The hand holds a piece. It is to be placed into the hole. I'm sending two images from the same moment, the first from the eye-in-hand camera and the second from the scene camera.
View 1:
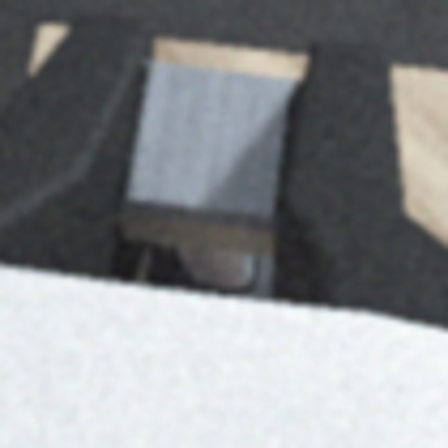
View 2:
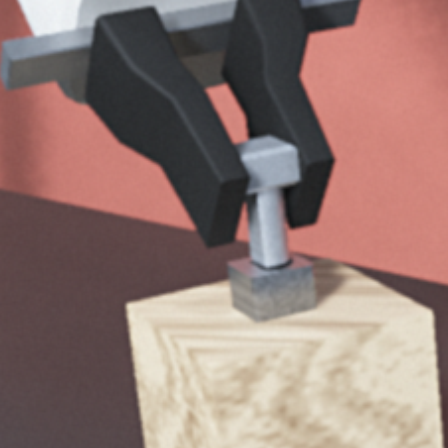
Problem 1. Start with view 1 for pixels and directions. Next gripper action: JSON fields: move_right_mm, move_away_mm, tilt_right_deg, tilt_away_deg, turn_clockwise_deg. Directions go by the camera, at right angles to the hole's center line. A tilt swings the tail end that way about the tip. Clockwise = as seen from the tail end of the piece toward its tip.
{"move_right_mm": 0.1, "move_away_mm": 0.2, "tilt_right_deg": 0, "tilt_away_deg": 0, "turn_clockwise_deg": 0}
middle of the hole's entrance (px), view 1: [227, 243]
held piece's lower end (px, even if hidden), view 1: [227, 244]
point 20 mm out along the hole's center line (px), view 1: [214, 172]
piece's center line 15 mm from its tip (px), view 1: [218, 193]
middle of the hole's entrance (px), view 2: [269, 263]
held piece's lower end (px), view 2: [269, 262]
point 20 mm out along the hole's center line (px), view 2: [260, 178]
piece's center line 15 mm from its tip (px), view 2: [262, 199]
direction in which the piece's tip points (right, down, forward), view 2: [0.11, 0.92, 0.37]
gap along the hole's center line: 0 mm
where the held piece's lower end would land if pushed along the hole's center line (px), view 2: [269, 263]
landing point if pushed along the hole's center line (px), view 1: [227, 245]
